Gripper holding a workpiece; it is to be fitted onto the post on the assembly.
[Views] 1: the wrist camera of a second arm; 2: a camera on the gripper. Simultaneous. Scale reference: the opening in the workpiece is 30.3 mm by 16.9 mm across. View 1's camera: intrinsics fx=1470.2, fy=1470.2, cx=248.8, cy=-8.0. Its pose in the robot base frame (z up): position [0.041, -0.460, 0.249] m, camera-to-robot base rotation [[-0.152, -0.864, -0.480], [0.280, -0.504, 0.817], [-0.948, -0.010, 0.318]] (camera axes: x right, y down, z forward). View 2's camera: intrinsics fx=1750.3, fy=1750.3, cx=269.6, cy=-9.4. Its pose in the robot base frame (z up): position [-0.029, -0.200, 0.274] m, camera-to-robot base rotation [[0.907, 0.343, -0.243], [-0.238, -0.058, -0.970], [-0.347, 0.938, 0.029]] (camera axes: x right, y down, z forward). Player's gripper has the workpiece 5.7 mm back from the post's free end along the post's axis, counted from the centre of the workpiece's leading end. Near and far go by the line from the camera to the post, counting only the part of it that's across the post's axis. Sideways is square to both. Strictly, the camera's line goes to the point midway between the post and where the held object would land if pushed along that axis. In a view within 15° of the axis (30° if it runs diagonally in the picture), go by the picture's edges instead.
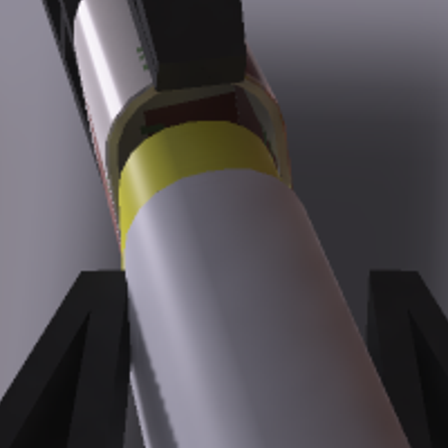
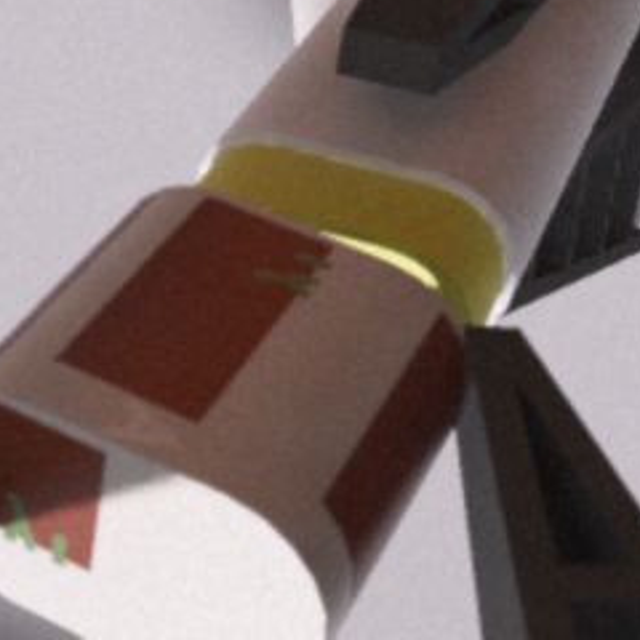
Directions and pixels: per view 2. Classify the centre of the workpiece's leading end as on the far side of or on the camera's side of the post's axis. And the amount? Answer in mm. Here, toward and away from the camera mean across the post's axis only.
1.9 mm to the camera's side
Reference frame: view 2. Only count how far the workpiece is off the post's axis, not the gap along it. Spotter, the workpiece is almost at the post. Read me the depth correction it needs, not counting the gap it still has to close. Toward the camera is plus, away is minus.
-1.9 mm
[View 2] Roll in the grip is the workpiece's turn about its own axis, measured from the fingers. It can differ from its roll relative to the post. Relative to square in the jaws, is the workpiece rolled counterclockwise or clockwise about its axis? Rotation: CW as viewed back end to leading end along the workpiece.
Clockwise
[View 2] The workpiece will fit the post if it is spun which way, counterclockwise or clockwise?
counterclockwise
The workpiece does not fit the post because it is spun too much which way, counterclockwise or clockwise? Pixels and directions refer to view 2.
clockwise
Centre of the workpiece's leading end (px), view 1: [206, 206]
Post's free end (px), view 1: [198, 242]
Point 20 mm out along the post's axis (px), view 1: [165, 139]
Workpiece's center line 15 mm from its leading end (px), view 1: [181, 138]
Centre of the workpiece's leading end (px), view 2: [289, 316]
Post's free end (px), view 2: [310, 296]
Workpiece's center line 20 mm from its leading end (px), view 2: [178, 462]
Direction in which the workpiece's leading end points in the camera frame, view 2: [0.42, -0.39, 0.81]
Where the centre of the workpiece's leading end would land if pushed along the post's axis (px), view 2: [313, 278]
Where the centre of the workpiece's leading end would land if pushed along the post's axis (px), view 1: [217, 237]
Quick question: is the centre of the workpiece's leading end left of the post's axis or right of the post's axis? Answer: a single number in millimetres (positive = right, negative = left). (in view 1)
2.0
